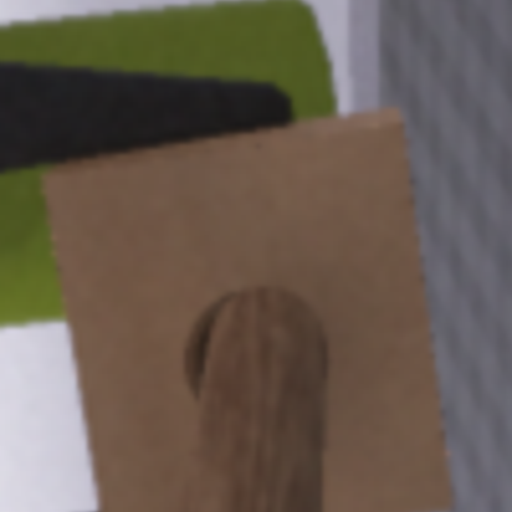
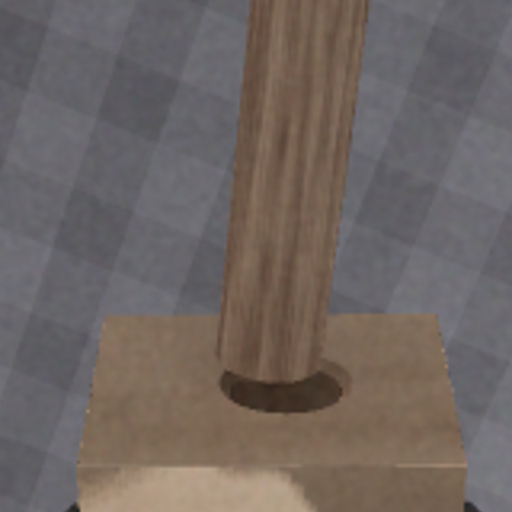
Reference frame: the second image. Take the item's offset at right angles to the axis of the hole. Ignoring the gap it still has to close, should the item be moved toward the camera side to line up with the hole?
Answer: Yes
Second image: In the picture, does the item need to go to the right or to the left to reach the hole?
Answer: It needs to go to the right.
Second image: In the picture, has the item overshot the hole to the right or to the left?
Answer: It has overshot to the left.
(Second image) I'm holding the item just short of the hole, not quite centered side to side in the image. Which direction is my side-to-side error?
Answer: Leftward.
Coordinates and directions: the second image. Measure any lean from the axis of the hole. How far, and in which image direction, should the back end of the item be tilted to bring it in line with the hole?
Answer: 6° to the left
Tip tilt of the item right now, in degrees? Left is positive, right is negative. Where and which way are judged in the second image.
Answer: +6°
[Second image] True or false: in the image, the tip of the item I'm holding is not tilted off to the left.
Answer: False
